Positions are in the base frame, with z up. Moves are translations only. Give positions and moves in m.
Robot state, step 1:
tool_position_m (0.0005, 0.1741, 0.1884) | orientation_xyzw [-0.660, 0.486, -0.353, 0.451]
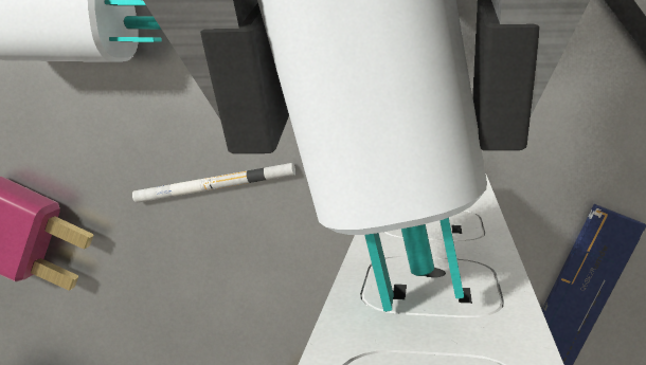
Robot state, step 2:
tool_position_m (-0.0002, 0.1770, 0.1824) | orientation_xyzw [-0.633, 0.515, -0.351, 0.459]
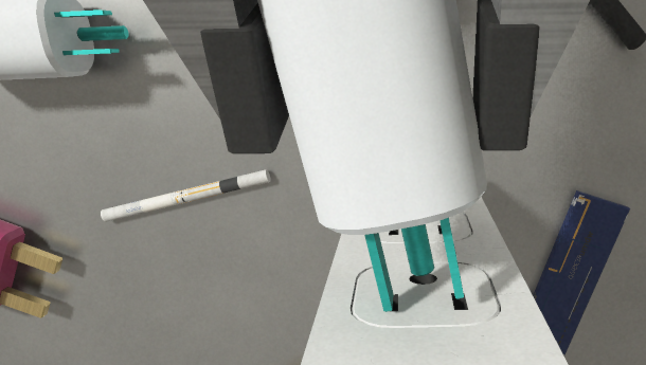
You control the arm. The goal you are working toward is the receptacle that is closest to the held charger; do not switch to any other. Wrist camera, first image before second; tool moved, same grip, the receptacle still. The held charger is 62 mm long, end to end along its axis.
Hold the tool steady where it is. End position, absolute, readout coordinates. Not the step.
(-0.0002, 0.1770, 0.1824)
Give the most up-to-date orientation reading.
[-0.633, 0.515, -0.351, 0.459]
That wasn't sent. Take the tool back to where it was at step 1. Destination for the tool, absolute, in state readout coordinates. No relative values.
(0.0005, 0.1741, 0.1884)
